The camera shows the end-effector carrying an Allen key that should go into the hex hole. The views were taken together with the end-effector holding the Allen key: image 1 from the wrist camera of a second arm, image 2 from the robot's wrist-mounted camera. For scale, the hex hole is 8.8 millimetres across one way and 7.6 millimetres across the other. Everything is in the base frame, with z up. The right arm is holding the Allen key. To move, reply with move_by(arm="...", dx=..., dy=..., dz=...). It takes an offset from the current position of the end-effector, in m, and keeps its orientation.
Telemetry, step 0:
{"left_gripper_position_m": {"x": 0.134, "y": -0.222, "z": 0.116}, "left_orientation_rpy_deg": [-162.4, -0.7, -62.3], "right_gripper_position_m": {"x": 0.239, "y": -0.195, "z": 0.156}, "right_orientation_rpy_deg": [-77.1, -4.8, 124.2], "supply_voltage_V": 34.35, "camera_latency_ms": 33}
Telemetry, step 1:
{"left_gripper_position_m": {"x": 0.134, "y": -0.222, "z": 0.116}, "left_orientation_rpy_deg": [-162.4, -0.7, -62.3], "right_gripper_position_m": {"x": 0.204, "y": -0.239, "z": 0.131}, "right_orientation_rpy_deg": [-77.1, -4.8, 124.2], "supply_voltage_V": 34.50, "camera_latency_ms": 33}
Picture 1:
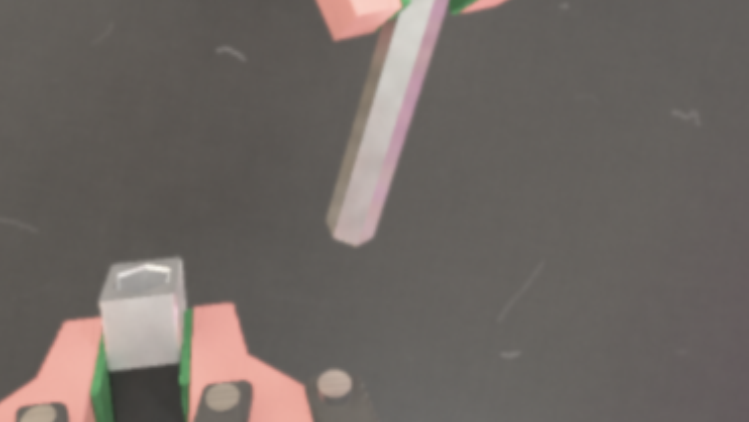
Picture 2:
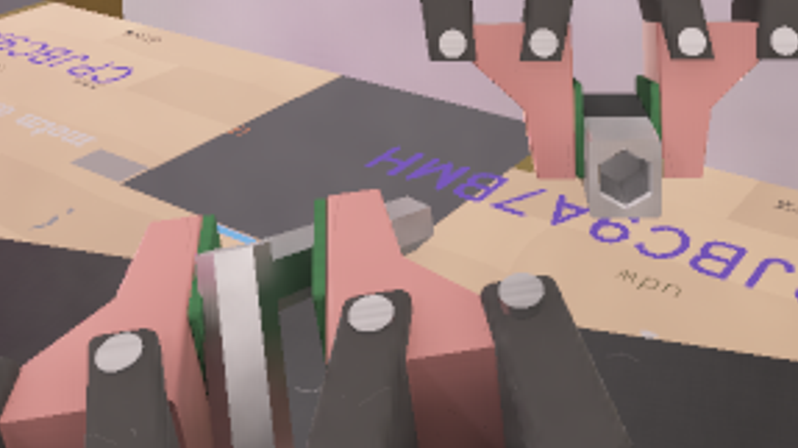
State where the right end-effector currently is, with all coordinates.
{"x": 0.204, "y": -0.239, "z": 0.131}
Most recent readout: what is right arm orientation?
[-77.1, -4.8, 124.2]
